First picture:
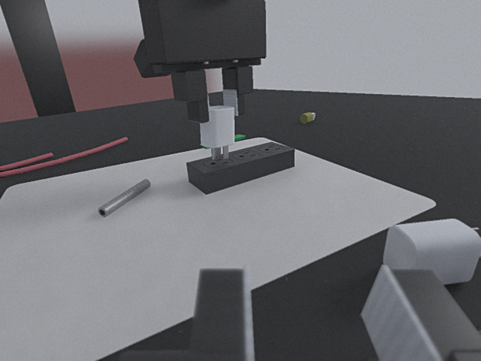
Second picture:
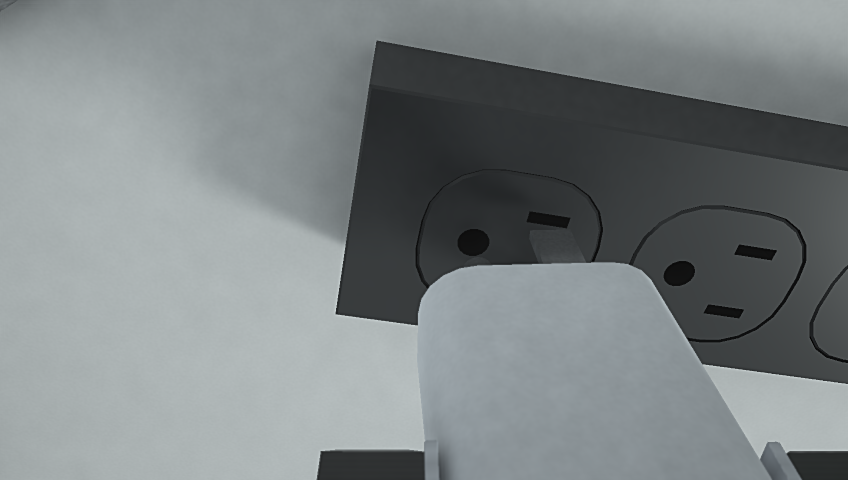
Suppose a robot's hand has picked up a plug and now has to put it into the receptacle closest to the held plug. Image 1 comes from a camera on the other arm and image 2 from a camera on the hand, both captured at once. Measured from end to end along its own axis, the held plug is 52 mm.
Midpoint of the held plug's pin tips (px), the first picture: (218, 158)
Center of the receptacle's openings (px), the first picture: (218, 162)
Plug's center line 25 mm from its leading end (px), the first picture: (217, 135)
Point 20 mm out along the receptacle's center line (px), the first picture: (216, 144)
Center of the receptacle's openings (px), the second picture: (507, 247)
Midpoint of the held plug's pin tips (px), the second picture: (512, 266)
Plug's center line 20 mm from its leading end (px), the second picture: (540, 352)
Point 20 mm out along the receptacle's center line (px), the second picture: (525, 325)
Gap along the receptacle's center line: 4 mm
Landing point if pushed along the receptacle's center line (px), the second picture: (509, 251)
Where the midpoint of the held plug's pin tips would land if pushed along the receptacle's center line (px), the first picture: (218, 162)
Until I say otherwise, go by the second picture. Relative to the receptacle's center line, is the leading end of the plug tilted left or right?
Left
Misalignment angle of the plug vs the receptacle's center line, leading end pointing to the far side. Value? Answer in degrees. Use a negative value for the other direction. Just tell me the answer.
-2
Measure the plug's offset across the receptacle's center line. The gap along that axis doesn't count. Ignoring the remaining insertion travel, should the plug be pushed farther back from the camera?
No.
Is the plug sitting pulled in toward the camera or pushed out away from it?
Pushed out away from the camera, 1 mm.
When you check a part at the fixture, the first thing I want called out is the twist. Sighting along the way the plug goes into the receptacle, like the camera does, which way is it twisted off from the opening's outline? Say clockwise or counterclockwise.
counterclockwise
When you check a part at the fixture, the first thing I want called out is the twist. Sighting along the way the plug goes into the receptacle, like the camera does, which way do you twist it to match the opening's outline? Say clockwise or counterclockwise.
clockwise
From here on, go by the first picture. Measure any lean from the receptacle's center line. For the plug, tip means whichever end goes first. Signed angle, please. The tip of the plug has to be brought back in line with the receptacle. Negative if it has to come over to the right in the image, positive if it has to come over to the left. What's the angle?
-3°
